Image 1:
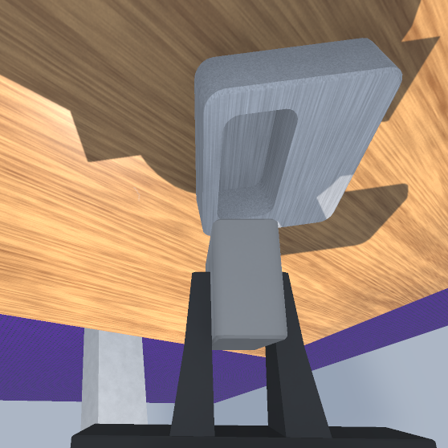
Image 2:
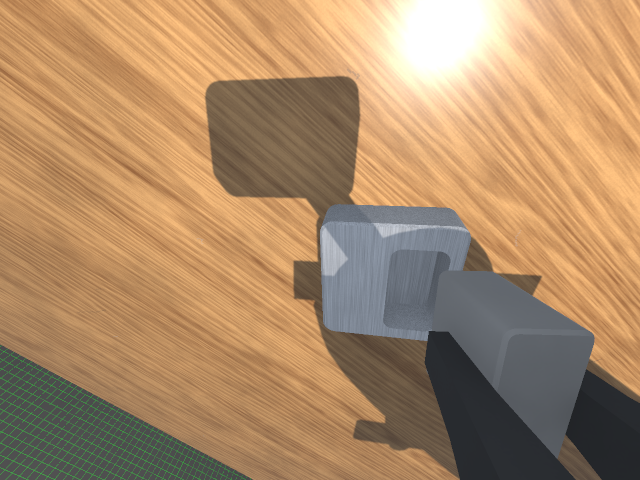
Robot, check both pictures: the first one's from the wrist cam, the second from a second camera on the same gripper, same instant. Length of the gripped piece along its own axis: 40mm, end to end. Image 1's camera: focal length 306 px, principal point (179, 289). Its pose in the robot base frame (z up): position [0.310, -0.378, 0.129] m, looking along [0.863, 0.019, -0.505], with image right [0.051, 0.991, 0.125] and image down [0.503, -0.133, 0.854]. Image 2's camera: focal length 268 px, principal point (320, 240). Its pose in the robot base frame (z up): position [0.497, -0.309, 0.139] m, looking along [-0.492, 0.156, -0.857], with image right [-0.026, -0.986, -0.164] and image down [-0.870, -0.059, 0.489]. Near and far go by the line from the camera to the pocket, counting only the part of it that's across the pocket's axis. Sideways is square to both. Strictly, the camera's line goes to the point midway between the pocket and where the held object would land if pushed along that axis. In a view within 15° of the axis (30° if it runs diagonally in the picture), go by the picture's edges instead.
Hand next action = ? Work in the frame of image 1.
Tilt the gripped piece's back end 12.5 deg right and 11.3 deg toward the camera, pivoting on its leading end. Shift the gripped piece 15.2 mm right and 5.4 mm toward the camera. Then push it straight in.
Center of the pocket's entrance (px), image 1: (251, 174)
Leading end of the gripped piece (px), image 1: (235, 246)
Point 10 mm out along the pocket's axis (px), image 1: (257, 190)
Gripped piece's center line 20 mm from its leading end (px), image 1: (237, 293)
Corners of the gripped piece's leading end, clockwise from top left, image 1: (215, 218), (276, 218), (249, 265), (207, 265)
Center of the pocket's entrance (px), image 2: (413, 293)
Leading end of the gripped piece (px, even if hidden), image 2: (458, 325)
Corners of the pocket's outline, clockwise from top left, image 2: (391, 248), (452, 252), (433, 332), (382, 327)
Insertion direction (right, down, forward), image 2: [0.16, -0.49, 0.86]
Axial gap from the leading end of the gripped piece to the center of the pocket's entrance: 29.4 mm
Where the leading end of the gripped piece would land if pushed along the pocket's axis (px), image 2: (442, 280)
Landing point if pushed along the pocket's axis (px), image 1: (221, 196)
